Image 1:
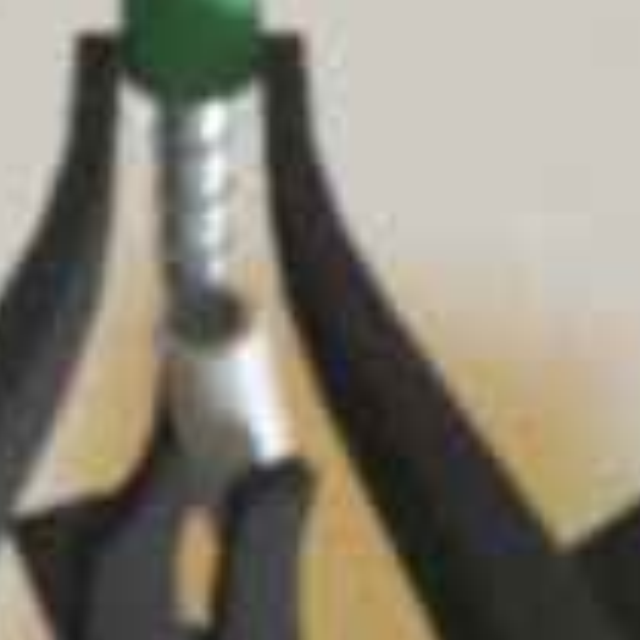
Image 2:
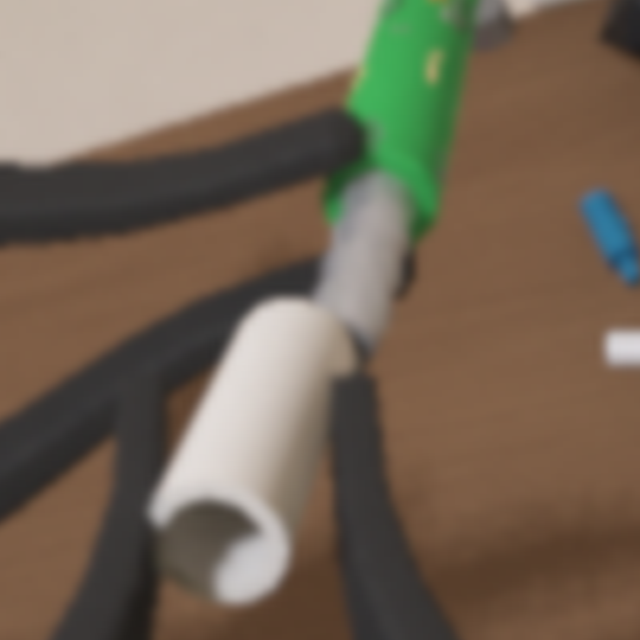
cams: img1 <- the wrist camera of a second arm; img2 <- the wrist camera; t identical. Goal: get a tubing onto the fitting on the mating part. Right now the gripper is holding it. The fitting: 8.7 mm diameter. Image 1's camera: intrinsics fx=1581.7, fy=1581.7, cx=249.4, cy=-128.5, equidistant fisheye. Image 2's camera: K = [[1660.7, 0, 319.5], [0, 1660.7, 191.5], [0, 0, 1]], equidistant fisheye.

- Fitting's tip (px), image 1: (191, 284)
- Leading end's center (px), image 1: (204, 318)
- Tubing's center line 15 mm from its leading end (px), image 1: (226, 406)
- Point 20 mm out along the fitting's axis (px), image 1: (192, 408)
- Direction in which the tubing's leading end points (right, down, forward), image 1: [-0.15, -0.86, -0.49]
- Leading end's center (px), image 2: (296, 352)
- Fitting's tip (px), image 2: (342, 347)
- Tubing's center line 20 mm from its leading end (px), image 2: (256, 447)
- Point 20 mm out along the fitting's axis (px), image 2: (310, 472)
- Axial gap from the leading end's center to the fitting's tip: 1.2 mm
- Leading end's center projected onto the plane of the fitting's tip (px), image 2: (298, 345)
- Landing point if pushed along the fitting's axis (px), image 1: (204, 310)

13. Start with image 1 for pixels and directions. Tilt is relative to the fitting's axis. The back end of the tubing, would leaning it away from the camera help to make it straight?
No

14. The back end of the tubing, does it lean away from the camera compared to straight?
Yes

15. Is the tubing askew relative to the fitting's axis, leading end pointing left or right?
Left

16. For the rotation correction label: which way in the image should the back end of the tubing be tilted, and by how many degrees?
Left, 10°

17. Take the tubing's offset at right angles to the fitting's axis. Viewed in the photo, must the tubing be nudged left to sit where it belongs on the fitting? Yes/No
Yes

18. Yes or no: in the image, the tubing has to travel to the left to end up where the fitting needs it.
Yes

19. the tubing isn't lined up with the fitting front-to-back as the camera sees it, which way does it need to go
back, away from the camera

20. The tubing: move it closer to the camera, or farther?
Farther
